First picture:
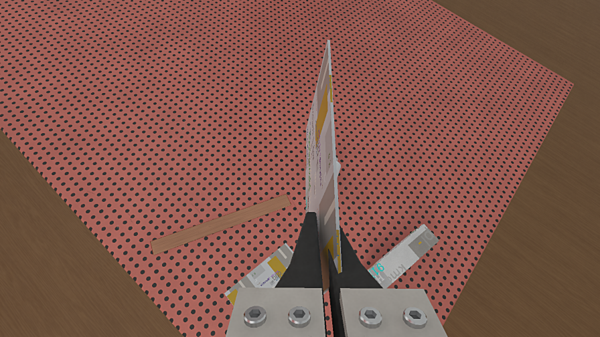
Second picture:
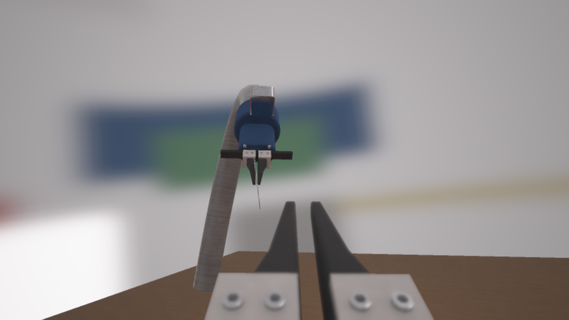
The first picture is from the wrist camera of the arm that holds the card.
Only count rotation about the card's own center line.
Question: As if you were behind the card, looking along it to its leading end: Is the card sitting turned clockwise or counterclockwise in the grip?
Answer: clockwise
